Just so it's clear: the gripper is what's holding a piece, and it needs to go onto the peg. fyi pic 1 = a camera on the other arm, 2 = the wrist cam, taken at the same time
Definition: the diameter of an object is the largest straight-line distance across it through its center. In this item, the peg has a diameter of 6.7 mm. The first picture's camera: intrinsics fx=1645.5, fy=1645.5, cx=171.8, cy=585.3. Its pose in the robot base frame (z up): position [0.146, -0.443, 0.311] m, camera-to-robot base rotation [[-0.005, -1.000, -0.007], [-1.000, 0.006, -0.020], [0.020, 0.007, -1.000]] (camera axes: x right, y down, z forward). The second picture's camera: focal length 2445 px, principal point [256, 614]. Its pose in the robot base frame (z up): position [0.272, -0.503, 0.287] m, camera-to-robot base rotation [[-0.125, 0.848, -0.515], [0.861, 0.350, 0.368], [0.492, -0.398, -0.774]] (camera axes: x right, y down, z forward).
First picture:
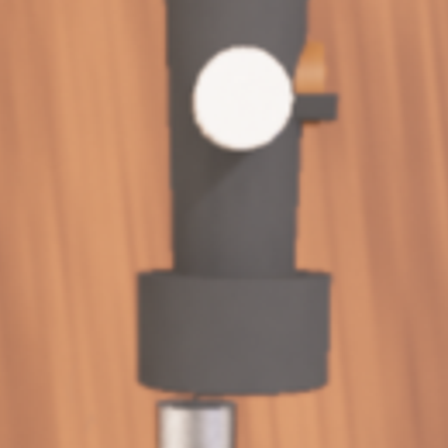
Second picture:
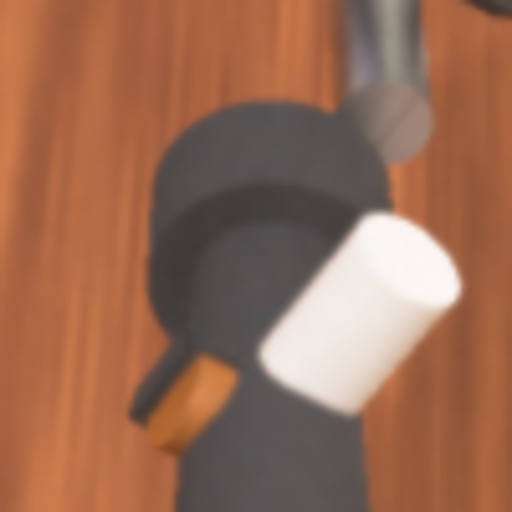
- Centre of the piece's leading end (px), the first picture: [232, 383]
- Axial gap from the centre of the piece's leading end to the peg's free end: 0.3 mm
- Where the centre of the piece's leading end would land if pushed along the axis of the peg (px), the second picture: [271, 195]
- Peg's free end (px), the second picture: [382, 124]
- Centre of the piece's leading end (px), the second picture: [271, 198]
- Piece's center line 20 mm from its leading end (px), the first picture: [235, 142]
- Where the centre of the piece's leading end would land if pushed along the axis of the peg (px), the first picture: [232, 387]
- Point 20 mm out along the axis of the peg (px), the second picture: [397, 313]
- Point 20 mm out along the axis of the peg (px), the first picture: [196, 146]
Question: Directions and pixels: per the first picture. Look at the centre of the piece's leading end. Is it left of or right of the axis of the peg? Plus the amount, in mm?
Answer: 3.0 mm right
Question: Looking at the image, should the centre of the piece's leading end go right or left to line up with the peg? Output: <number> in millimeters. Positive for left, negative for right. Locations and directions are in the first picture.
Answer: +3.0
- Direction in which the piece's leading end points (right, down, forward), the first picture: [0.00, 0.97, 0.25]
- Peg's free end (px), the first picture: [195, 403]
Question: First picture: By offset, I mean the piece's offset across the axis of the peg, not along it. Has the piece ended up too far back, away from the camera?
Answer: Yes
